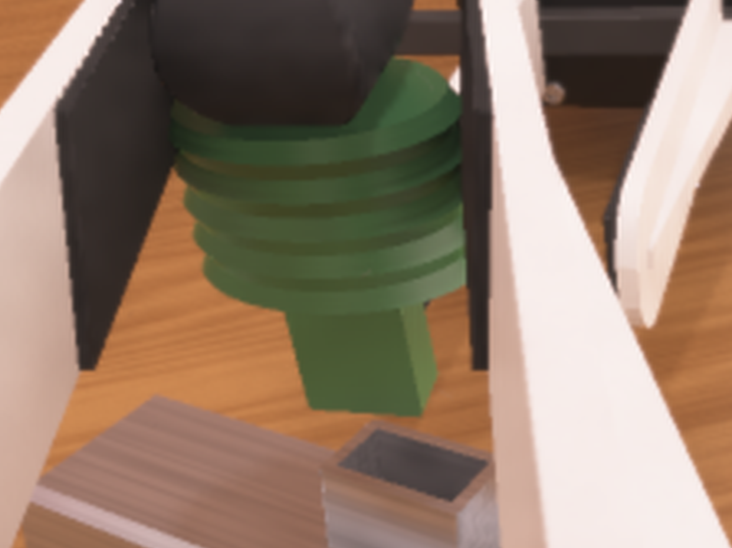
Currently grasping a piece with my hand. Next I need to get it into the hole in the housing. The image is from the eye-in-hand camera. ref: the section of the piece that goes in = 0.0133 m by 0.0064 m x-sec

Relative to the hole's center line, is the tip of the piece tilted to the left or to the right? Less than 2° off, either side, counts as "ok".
Right

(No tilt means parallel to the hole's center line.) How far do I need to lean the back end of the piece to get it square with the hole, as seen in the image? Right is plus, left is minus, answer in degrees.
6°

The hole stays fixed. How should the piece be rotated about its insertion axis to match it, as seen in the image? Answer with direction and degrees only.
clockwise 15 degrees

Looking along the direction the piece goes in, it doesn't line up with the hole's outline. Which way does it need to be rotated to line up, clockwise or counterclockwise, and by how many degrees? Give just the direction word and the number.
clockwise 15

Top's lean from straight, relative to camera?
9° toward the camera.

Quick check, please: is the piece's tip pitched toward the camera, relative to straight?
No

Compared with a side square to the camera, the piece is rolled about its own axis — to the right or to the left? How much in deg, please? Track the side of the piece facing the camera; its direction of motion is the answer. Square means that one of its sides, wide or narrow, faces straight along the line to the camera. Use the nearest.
Left, 26°

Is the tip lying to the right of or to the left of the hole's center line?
Left

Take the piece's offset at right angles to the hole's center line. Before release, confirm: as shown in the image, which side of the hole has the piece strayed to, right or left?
Left

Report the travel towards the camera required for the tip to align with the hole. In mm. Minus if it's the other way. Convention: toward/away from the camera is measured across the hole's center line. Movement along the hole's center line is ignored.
+1

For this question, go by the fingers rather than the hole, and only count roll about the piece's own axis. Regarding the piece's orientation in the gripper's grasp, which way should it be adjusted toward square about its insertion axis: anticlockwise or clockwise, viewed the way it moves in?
Anticlockwise

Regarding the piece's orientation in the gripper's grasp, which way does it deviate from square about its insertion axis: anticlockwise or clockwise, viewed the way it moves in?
Clockwise
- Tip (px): (374, 394)
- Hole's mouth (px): (412, 463)
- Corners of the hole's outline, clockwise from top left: (336, 465), (377, 428), (490, 461), (452, 502)
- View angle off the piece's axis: 50°
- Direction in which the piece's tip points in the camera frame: [0.16, 0.89, 0.41]
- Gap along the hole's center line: 8 mm
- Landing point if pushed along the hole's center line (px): (380, 460)
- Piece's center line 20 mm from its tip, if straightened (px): (359, 229)
